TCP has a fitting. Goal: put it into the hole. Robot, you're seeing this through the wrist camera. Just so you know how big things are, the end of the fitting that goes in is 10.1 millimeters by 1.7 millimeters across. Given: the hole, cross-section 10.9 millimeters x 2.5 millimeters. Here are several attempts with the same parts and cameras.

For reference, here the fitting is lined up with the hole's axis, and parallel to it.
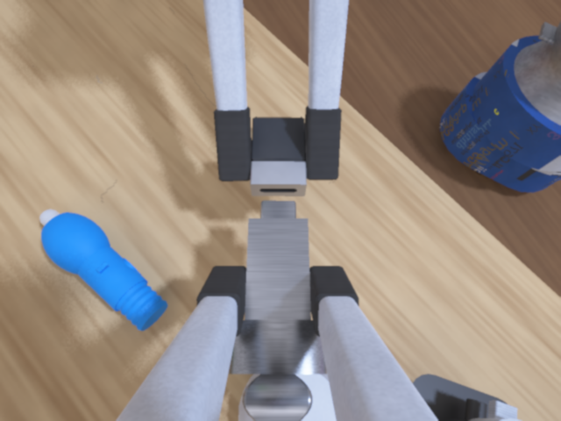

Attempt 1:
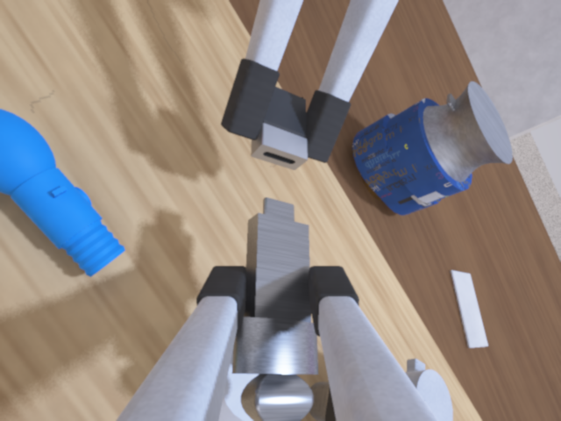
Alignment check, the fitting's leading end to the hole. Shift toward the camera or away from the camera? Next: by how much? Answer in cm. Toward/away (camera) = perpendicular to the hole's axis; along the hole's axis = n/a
0.0 cm
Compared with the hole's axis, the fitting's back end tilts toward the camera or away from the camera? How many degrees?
0°

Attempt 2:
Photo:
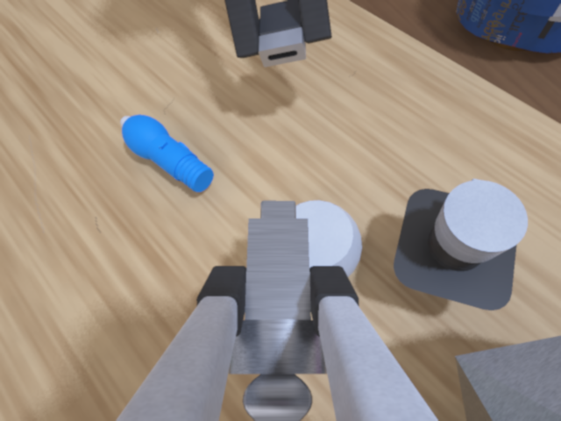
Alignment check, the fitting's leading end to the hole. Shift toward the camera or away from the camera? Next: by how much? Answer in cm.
away, 0.4 cm
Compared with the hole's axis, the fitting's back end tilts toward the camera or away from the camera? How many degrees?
0°
